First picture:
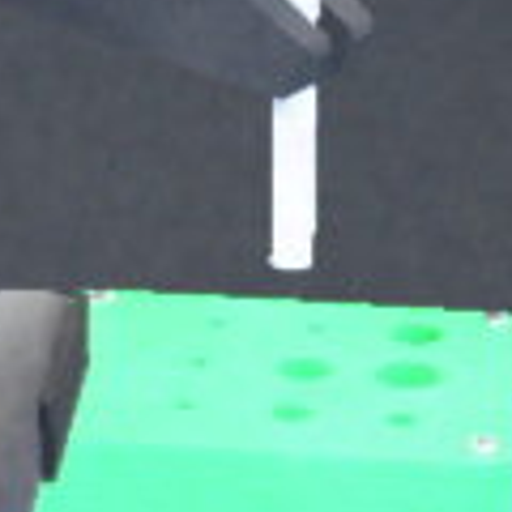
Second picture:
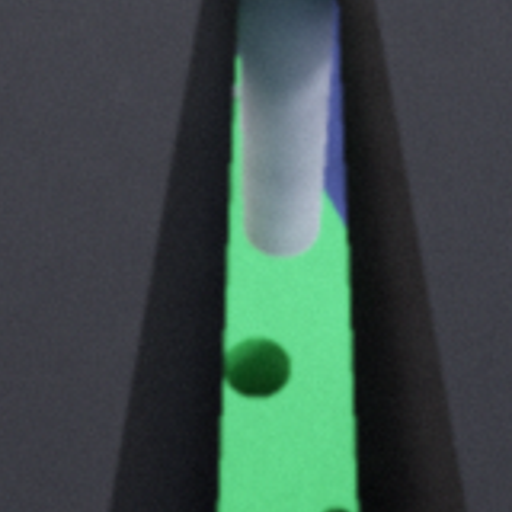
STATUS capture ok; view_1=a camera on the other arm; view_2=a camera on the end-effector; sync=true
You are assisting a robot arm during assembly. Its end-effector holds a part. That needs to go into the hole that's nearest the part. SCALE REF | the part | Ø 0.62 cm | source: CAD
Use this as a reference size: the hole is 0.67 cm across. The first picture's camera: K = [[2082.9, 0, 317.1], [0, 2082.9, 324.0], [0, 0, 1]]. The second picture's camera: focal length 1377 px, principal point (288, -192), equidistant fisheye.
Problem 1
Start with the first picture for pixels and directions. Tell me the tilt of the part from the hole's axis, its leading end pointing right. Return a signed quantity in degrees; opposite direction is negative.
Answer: 0

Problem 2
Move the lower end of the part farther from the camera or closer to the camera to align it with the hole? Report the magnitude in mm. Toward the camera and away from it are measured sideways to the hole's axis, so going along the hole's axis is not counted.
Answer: farther, 2.8 mm

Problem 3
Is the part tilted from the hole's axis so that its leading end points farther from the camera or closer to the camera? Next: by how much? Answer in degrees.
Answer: farther, 1°
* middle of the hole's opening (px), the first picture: (290, 412)
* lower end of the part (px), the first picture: (291, 261)
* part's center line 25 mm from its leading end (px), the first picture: (294, 106)
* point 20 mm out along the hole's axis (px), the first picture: (292, 297)
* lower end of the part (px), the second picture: (281, 224)
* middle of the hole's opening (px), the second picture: (257, 367)
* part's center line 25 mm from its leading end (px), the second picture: (285, 41)
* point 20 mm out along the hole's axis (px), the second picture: (252, 278)
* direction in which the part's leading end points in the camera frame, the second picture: [-0.01, 0.73, 0.69]
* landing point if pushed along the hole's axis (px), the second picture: (282, 355)
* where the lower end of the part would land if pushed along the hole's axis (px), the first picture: (289, 419)
